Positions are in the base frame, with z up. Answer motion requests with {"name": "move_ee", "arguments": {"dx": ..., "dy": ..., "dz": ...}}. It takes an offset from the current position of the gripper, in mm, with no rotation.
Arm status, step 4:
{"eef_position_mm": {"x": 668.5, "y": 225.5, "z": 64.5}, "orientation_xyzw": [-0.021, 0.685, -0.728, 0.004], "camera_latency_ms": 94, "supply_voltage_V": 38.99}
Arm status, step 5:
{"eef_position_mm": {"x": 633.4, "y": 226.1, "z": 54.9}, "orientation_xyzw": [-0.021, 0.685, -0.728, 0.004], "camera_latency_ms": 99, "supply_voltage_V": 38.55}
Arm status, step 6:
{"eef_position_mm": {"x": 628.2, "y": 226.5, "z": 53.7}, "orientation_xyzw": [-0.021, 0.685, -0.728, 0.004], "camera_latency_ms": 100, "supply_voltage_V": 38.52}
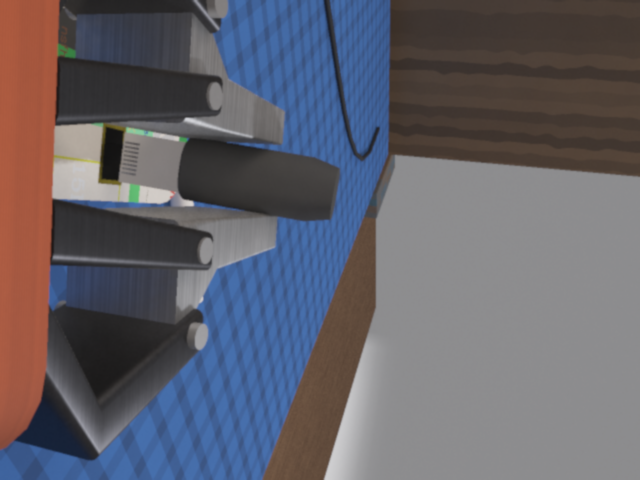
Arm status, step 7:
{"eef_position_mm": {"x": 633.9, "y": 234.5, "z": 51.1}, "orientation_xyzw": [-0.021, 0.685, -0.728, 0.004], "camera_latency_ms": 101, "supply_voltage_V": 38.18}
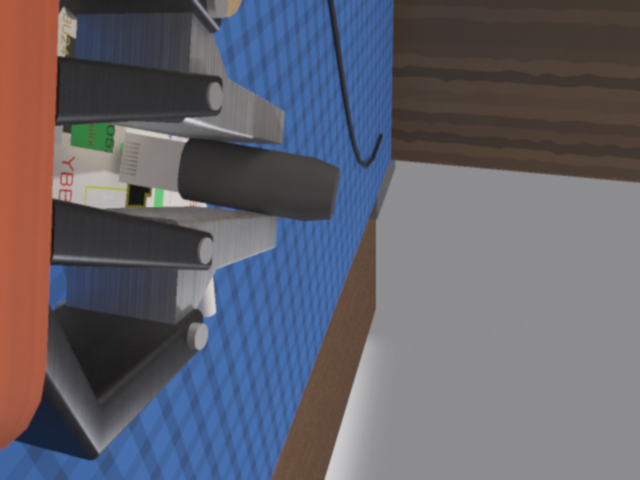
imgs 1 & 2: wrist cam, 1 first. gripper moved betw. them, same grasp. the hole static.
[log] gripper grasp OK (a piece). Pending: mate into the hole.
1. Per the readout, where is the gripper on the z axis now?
51.1
